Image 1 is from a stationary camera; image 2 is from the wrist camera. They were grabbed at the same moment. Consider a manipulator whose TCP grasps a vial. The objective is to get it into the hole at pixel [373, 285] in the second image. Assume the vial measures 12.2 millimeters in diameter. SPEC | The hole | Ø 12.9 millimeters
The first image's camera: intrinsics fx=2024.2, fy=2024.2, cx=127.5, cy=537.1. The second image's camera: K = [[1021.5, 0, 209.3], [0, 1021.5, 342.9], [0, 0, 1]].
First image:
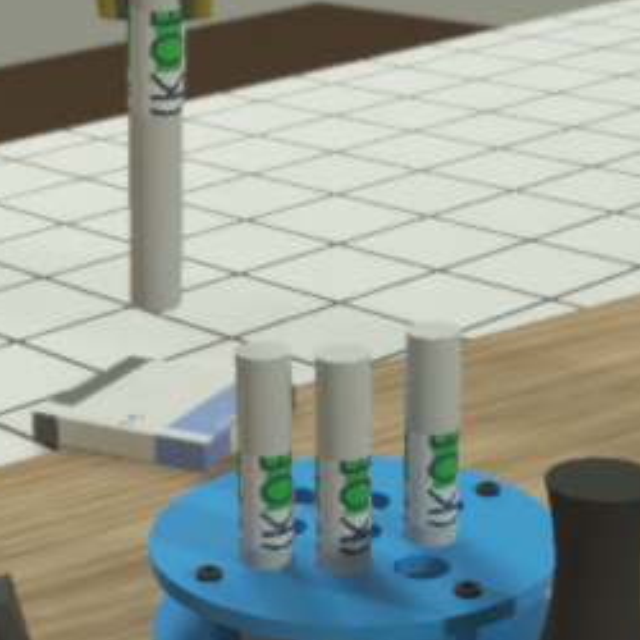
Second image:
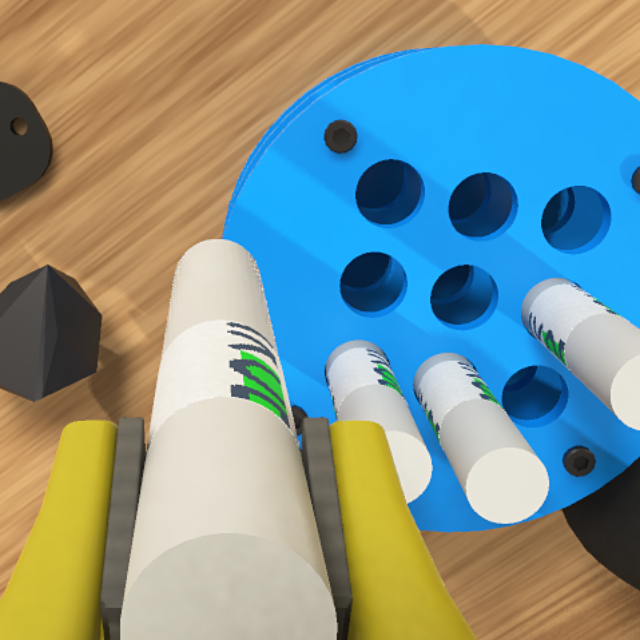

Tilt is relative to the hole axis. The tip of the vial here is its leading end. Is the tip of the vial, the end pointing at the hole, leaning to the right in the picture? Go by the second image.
No

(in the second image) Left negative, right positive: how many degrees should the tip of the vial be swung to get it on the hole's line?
2°

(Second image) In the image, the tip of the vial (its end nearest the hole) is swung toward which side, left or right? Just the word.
left

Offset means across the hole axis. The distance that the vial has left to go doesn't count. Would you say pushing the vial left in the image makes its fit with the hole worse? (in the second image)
Yes

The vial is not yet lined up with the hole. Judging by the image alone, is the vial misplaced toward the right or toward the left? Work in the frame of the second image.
Toward the left

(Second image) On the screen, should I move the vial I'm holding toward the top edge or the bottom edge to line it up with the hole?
bottom

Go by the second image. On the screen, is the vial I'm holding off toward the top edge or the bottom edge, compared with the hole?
top
